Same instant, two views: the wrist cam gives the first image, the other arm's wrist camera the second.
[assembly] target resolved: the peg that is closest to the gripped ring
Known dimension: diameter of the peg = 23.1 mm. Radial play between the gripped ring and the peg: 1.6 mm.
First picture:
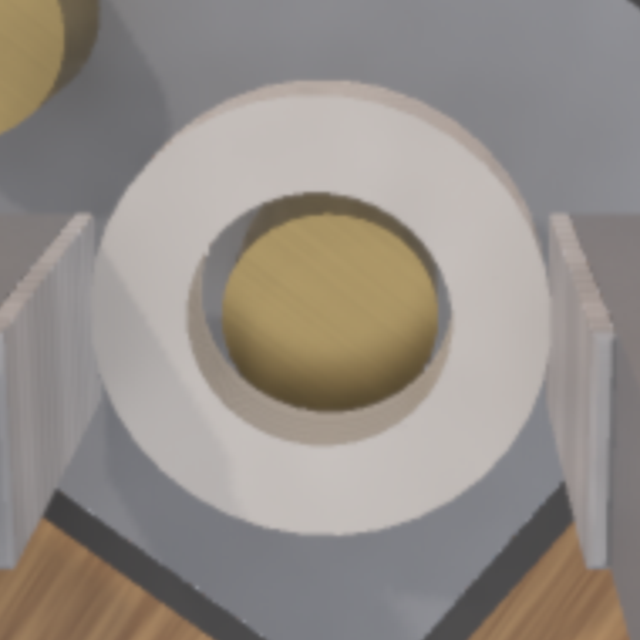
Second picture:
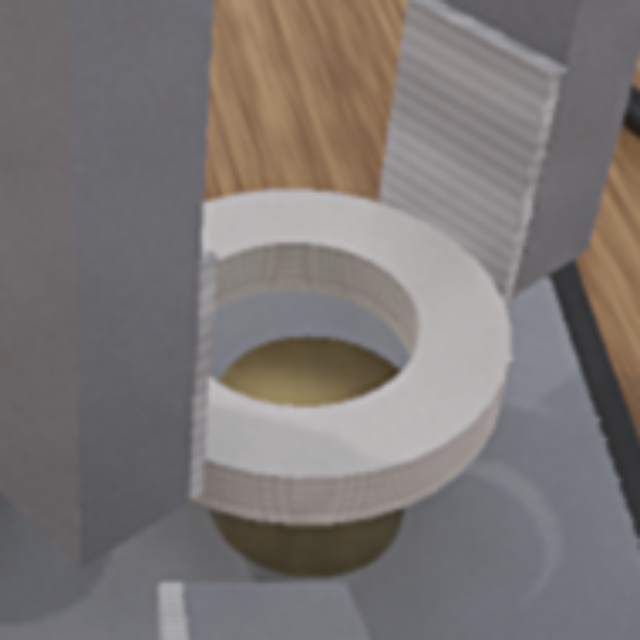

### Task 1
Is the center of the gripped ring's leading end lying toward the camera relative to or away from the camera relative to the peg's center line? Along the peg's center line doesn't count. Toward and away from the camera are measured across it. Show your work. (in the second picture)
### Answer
The second picture: leading end at [295, 368], peg at [318, 404]
The first picture: leading end at [326, 293], peg at [329, 319]
Let g be the gap along the axis, d the offset away from the second picture's camera, and s the offset to the right in the second picture
s ≈ -3.0 mm
In the second picture it looks 3.7 mm out along the axis: 0.72 g + 0.69 d + 0.01 s = 3.7
In the first picture it looks -2.5 mm out along the axis: 0.37 g - 0.7 d + 0.61 s = -2.5
Solving: g = 2.8 mm, d = 2.5 mm
Answer: Away
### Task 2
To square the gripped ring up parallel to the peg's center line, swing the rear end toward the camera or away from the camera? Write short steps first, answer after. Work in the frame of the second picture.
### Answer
If it were straight, the gripped ring would be seen about 47° from end-on
It's seen about 45° from end-on
Its rear end leans 47 - 45 = 2° toward the camera, so its leading end points away from the camera
Answer: Away
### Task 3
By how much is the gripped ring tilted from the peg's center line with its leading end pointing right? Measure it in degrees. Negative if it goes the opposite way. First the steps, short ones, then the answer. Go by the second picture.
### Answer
Leading end at [295, 368]
10 mm back along its center line: [299, 302]
If it were straight, that would be at [302, 301]
The difference has a component of 2.7 px left
At about 9.32 px/mm, that's 2.7 / 9.32 = 0.3 mm
Its rear end leans asin(0.3 / 10) = 2° that way, so its leading end points right
Answer: 2
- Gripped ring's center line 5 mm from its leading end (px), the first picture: [321, 312]
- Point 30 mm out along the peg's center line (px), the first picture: [310, 453]
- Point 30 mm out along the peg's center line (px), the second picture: [345, 188]
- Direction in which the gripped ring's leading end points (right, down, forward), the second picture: [0.02, 0.71, 0.71]
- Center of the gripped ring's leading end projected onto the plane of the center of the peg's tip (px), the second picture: [293, 386]
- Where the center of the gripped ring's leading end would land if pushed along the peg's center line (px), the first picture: [328, 284]
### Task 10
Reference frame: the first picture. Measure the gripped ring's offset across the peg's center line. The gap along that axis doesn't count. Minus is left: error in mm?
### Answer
-0.7 mm
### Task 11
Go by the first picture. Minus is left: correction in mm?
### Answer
0.7 mm
